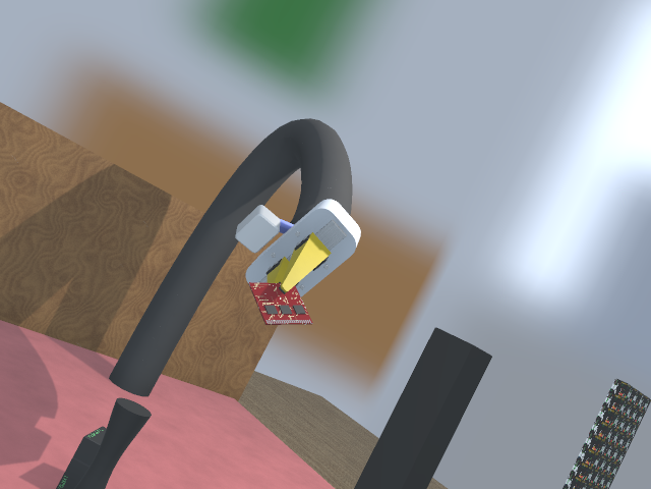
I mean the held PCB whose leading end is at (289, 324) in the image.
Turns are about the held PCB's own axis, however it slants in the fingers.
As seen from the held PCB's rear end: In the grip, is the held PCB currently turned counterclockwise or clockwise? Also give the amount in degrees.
25° clockwise

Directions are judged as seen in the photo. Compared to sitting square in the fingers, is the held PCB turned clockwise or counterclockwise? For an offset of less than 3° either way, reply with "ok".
Counterclockwise
